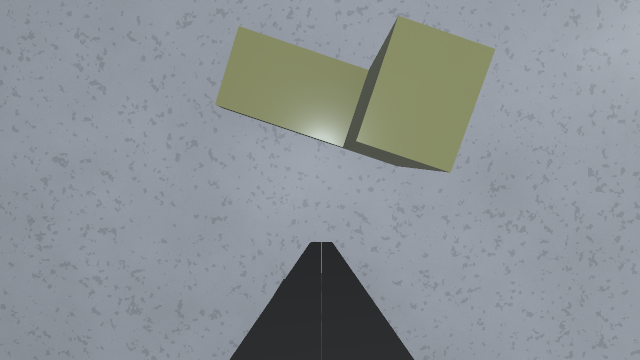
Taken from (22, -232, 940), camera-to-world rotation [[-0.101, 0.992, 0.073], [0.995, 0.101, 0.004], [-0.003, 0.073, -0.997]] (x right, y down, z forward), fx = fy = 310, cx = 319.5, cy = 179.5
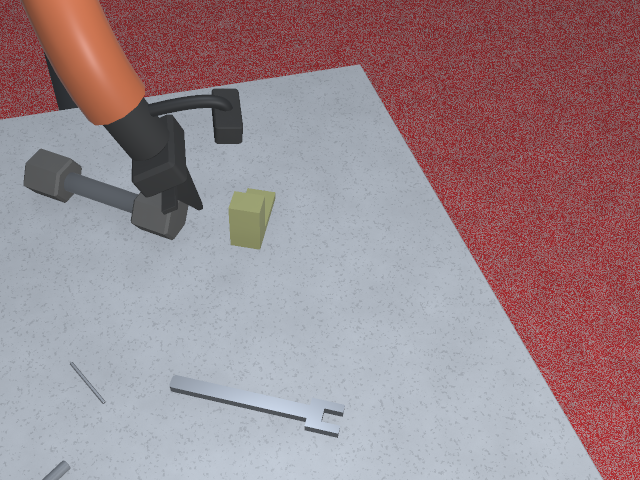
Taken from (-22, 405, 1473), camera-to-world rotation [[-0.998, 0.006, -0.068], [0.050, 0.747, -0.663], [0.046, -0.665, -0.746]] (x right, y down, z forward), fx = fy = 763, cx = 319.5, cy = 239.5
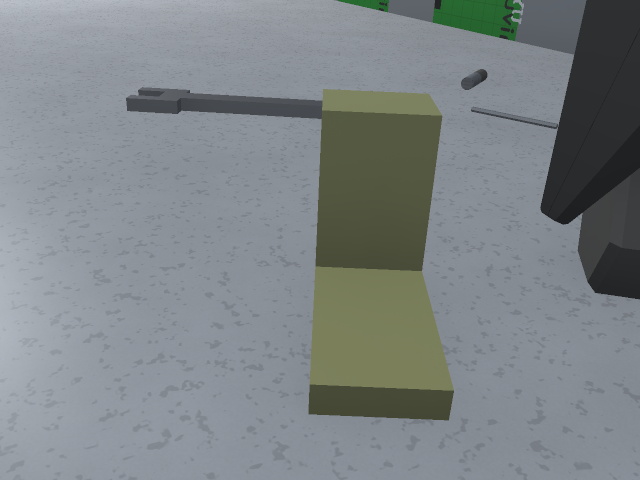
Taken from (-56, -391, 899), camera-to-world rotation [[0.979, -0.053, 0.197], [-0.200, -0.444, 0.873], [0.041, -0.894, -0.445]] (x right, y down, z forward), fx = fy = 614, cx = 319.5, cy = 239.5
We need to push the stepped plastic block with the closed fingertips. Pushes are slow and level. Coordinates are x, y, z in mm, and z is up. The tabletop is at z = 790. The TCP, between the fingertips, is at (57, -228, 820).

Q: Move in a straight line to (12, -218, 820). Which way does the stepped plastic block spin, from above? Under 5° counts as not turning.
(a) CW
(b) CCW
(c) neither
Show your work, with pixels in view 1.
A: The push goes from (321, 245) to (358, 133).
In view 1, it goes mostly up.
The center of mass is at (367, 105).
The push's line passes through the center of mass.
Pushing up, through the center of mass, slides it with almost no turn.
Answer: c
